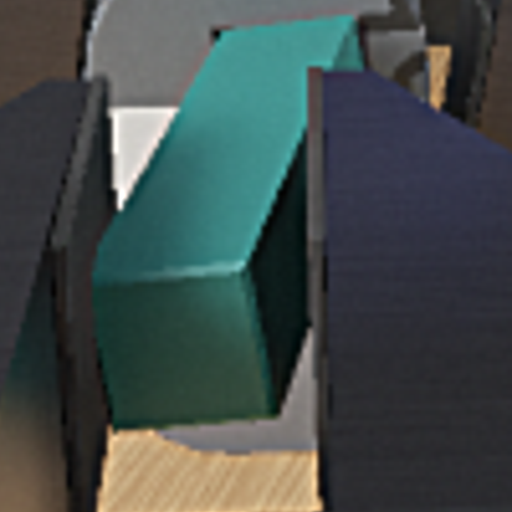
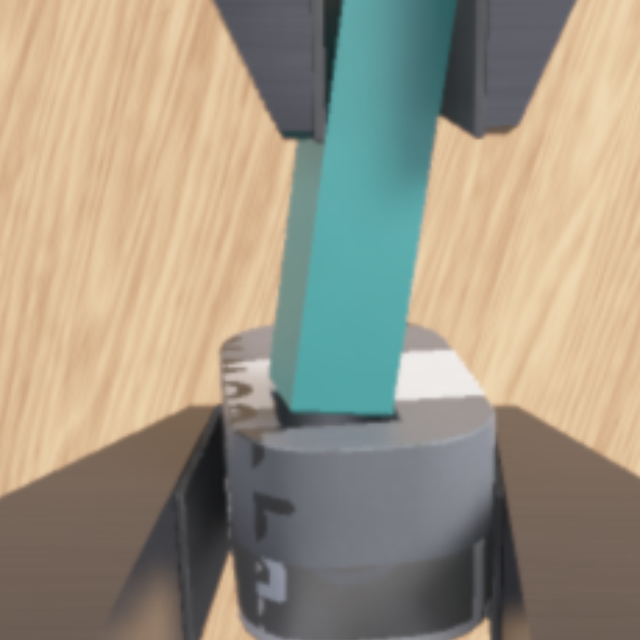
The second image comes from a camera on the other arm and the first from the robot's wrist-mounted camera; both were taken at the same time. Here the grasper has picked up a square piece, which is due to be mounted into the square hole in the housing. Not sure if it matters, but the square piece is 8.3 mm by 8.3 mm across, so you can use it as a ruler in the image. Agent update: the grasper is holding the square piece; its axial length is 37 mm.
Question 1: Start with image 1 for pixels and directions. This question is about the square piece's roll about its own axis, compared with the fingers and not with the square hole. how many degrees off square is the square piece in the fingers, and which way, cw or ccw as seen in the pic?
8° ccw

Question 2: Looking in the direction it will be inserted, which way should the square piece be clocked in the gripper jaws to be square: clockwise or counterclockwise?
Clockwise

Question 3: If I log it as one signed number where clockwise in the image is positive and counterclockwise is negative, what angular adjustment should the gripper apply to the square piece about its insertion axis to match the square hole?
8°

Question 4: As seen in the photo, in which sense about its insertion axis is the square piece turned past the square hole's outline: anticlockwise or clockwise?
anticlockwise

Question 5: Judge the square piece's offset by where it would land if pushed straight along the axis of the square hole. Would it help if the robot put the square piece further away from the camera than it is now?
Yes

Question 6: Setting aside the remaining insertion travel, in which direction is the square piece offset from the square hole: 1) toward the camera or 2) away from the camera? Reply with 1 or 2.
1

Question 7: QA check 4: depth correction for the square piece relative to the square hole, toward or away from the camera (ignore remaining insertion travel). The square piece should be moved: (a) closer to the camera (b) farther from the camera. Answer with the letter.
b

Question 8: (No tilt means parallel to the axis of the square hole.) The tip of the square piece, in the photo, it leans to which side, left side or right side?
right

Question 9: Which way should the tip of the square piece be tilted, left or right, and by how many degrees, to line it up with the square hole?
Left, 9 degrees

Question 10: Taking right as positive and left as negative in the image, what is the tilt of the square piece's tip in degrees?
9°
